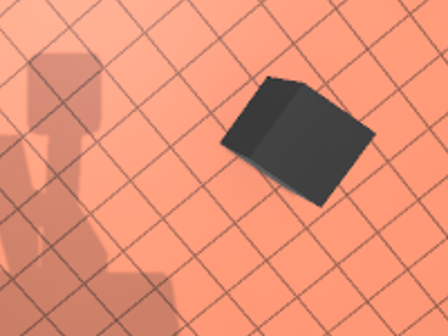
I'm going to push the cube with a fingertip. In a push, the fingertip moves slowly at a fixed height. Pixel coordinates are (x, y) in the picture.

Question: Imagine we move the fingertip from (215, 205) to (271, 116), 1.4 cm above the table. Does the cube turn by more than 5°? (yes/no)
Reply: yes
